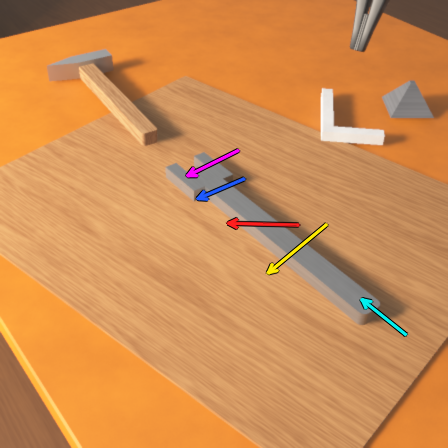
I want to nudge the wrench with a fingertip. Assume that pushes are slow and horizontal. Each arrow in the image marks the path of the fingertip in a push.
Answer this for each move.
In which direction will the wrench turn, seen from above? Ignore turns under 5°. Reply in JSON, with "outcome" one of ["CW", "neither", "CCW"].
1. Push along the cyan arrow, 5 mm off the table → {"outcome": "neither"}
